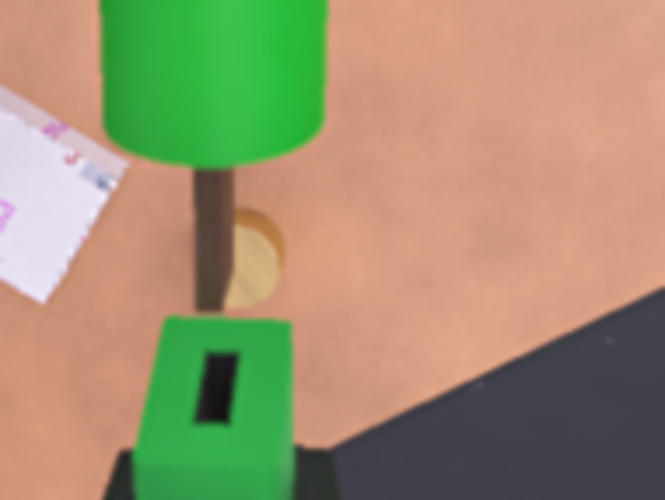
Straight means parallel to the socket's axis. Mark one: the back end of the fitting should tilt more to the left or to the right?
left
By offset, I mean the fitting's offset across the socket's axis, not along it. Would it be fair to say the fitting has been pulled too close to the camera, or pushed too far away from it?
pushed
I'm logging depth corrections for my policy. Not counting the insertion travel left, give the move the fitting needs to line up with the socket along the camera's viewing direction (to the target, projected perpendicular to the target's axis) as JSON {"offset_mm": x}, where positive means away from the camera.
{"offset_mm": -7.4}
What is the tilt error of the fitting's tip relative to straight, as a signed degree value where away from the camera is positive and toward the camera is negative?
-12°
